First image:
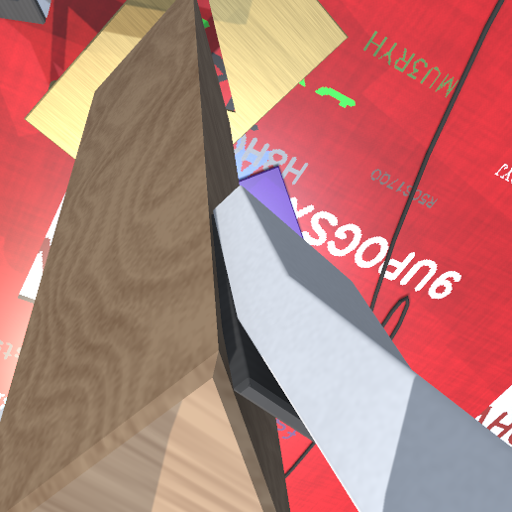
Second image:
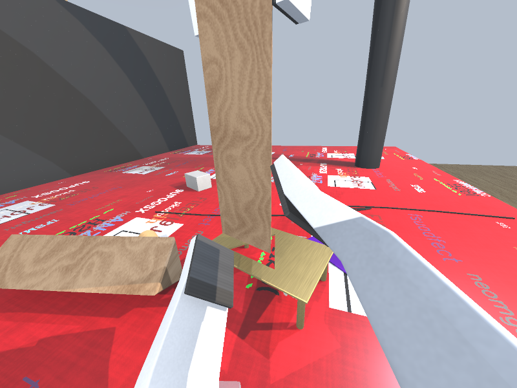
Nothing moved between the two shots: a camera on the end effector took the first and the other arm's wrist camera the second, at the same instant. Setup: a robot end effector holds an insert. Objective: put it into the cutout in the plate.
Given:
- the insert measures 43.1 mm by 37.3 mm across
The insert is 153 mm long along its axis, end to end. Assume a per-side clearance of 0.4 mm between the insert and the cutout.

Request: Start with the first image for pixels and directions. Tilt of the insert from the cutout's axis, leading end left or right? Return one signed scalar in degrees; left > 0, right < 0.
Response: -3

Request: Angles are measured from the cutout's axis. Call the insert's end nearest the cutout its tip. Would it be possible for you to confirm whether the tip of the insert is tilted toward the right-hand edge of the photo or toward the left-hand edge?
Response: It is tilted toward the right-hand edge.

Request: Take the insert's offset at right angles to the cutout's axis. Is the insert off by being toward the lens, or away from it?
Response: Toward the lens, 4 mm.

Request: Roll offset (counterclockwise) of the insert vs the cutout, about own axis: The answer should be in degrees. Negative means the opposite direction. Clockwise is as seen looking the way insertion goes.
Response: 1

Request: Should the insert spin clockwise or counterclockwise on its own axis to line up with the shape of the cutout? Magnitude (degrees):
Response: Clockwise, 1°

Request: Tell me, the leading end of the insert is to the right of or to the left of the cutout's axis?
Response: Left

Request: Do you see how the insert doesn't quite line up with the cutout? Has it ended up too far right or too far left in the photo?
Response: It's ended up too far left.

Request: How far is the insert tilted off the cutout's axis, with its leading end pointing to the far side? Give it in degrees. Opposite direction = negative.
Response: 0

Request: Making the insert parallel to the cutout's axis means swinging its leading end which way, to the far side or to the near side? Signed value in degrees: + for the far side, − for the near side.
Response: 0
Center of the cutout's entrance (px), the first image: (182, 60)
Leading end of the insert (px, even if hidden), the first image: (172, 67)
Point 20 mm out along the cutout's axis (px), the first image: (186, 81)
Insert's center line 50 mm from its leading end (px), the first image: (170, 136)
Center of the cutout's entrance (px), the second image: (259, 249)
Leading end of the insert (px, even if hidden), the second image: (254, 234)
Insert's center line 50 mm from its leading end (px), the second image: (252, 172)
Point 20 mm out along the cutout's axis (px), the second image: (258, 227)
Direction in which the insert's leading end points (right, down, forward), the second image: [0.02, 0.91, 0.42]
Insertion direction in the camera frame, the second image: [0.04, 0.93, 0.37]
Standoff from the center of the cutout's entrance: 17 mm
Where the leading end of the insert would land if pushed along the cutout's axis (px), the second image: (255, 252)
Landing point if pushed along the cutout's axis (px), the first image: (170, 50)
